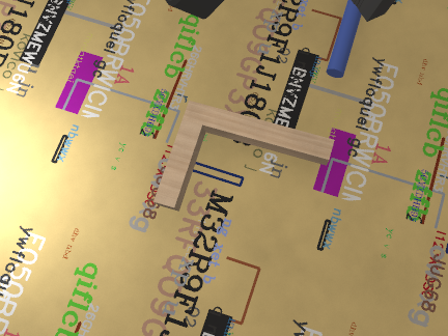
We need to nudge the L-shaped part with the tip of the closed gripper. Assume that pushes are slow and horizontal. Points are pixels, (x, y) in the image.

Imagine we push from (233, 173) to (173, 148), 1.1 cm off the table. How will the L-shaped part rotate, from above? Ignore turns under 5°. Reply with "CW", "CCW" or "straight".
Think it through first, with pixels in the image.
In the image, it goes mostly left.
The center of mass is at (230, 144).
The push's line passes below the center of mass.
Pushing left, below the center of mass, turns it clockwise.
Answer: CW
